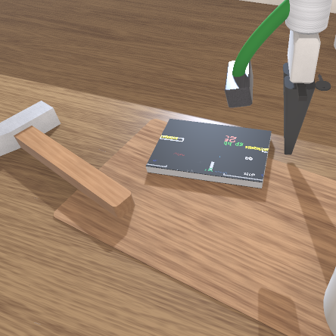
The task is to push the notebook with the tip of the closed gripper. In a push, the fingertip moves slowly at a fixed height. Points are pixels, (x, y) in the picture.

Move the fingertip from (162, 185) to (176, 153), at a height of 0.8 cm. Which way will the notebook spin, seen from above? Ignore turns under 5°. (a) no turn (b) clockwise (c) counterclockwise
b
